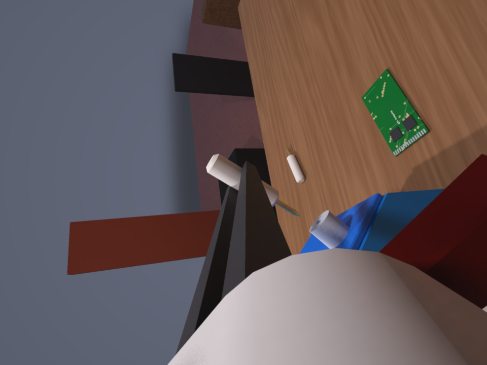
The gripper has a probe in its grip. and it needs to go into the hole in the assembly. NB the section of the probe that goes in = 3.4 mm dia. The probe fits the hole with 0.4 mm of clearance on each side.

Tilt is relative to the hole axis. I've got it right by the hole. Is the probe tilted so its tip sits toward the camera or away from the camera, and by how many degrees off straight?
Tip away from the camera, 18°
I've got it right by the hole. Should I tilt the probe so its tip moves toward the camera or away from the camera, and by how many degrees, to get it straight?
Tip toward the camera, 18°
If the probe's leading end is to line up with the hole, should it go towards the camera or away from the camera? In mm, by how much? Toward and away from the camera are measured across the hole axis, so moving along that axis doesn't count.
Unclear from this view: probably between 9.0 mm towards and 2.0 mm away. I'd look again from closer, or from another side.
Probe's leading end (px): [301, 216]
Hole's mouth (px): [318, 221]
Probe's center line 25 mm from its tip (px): [267, 196]
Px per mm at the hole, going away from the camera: 0.4
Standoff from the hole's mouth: 8.9 mm
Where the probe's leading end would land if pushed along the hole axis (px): [312, 226]
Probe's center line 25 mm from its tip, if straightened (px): [269, 189]
